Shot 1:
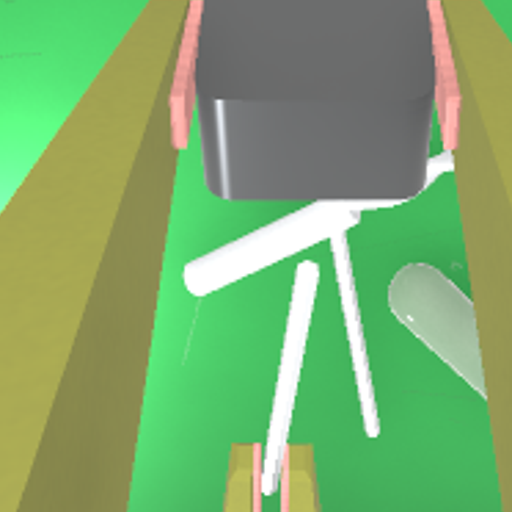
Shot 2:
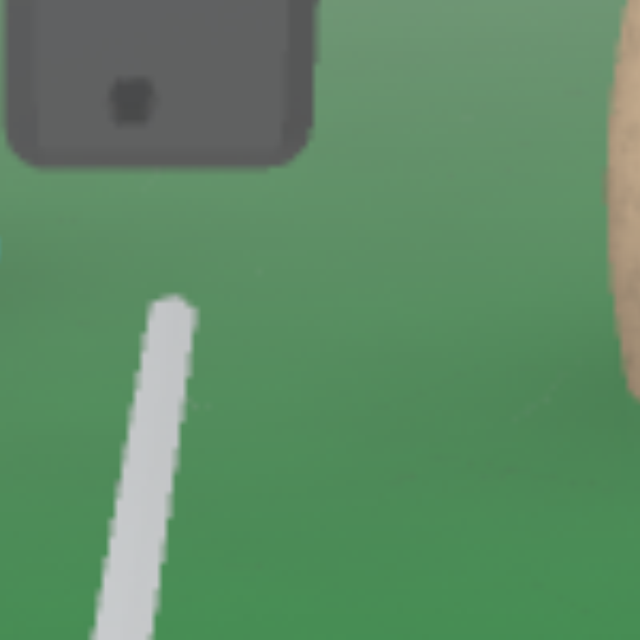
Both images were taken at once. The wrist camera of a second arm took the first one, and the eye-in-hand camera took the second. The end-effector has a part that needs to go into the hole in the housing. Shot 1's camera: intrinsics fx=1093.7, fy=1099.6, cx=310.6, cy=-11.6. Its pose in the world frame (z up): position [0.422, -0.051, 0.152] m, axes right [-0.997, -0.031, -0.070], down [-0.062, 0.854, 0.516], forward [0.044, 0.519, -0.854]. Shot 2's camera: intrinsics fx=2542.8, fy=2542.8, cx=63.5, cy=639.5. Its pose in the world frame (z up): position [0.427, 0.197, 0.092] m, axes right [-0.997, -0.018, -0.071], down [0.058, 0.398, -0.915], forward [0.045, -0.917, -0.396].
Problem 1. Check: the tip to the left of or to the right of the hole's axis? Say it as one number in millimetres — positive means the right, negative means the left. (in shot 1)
+1
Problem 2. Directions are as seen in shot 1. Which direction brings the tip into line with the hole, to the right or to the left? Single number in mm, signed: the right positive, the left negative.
-1
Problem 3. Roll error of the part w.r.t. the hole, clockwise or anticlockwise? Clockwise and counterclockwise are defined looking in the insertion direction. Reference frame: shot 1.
anticlockwise
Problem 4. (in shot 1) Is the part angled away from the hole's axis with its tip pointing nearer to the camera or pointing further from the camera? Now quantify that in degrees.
further, 1°
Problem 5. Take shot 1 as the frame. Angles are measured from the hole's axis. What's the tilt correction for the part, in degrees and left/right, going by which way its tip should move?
7° left
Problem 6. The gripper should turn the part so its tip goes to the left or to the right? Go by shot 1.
So the tip goes to the left.
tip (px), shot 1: (308,269)
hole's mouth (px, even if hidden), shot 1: (297,86)
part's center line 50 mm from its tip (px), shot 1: (273,460)
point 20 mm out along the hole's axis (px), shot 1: (299,203)
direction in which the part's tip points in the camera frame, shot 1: [0.11, -0.77, -0.63]
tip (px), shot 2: (172,317)
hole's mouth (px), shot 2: (132,102)
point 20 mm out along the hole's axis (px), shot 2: (144,216)
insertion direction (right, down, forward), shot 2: [-0.01, -0.54, 0.84]
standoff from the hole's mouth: 34 mm
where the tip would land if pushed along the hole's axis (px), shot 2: (147,108)
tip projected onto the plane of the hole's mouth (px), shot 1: (307,83)
